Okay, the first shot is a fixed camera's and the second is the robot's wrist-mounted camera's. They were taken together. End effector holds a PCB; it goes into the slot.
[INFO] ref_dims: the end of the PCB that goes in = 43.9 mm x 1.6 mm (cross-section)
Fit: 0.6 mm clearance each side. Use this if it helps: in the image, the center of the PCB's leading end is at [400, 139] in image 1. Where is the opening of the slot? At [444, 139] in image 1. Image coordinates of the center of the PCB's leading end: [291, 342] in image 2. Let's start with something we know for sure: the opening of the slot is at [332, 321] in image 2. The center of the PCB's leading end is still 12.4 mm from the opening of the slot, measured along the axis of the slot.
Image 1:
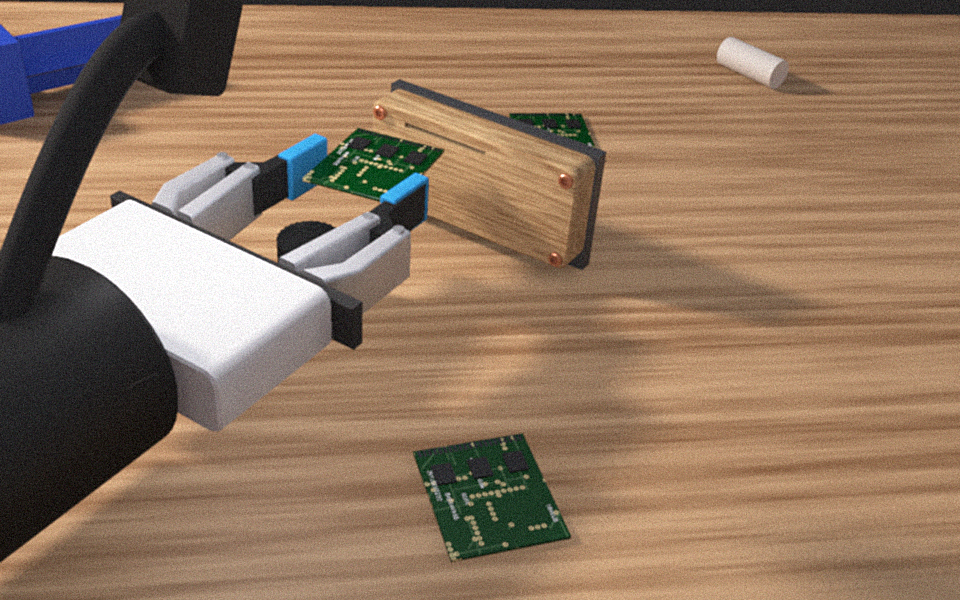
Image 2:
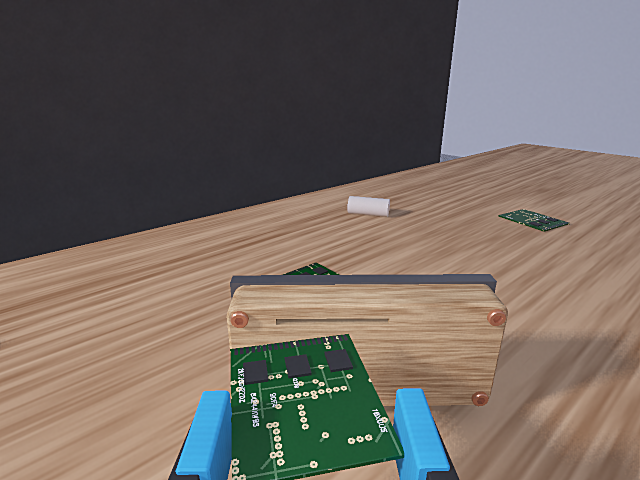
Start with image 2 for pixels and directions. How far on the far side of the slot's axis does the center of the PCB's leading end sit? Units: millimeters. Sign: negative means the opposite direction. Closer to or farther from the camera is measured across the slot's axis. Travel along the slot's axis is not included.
+0.6

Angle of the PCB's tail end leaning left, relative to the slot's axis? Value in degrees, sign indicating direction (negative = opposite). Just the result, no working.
-11

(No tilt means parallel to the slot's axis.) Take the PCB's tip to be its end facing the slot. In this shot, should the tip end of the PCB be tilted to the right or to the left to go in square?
It should be tilted to the right.
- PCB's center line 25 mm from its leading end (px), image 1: [377, 163]
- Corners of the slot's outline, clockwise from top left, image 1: [404, 121], [485, 151], [484, 157], [404, 127]
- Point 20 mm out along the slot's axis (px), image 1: [419, 155]
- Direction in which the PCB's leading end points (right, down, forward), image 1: [0.36, -0.53, 0.77]
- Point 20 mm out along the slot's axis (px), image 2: [335, 354]
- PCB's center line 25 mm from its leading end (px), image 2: [302, 390]
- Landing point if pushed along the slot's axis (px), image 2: [292, 323]
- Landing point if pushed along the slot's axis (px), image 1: [416, 129]
